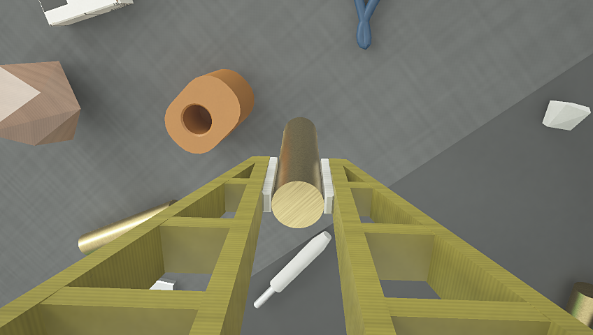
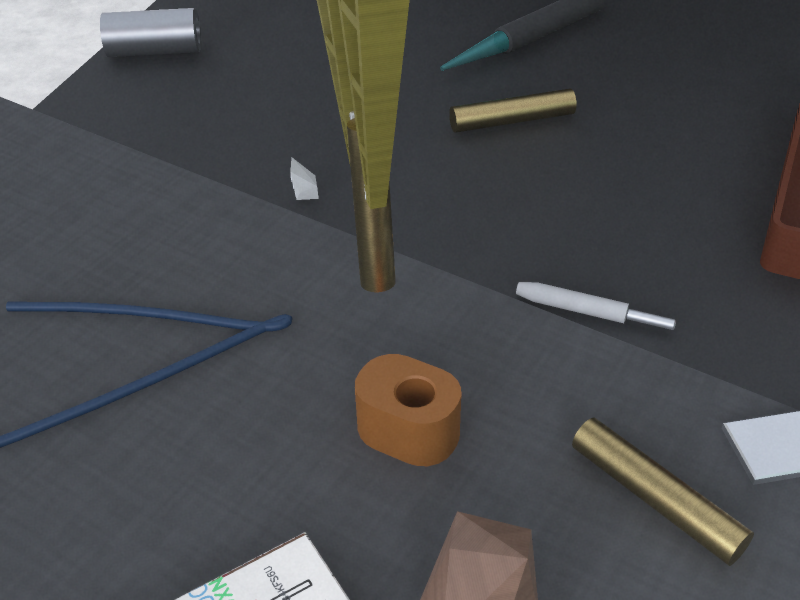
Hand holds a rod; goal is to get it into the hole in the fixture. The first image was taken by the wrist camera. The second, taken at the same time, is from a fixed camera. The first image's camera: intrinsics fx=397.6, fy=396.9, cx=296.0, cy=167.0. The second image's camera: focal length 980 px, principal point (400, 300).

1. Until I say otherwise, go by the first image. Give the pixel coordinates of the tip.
(300, 133)
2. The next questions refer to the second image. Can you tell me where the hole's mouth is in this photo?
(415, 391)
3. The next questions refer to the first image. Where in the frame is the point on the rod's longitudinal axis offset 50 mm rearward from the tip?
(298, 188)
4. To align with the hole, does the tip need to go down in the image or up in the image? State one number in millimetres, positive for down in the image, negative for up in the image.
-0.8
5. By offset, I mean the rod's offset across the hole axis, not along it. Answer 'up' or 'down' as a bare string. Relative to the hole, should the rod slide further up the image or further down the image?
up
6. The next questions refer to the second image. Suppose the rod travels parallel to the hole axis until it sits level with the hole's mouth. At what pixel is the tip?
(378, 301)
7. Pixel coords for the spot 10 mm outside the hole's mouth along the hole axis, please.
(415, 369)
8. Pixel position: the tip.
(378, 282)
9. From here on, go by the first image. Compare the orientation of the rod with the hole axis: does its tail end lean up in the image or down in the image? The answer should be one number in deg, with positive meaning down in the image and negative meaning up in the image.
1
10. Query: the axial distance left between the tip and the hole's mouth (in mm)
9.1 mm
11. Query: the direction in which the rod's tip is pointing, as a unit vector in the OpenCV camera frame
[0.02, -0.36, 0.93]
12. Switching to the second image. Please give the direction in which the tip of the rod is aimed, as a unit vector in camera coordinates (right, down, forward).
[0.05, 0.83, 0.56]
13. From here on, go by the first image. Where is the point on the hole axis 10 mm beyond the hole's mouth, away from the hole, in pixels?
(186, 126)
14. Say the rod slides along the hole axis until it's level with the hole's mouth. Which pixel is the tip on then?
(303, 126)
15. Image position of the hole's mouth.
(196, 120)
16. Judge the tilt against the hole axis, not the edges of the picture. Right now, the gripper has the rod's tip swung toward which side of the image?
Left
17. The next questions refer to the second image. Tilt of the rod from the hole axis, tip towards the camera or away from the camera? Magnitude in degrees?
Towards, 8 deg
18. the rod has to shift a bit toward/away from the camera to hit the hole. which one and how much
toward, 42.7 mm
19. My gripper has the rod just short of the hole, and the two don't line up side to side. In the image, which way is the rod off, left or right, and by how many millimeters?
Left, 11.5 mm
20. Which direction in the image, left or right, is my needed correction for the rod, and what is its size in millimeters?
Right, 11.5 mm
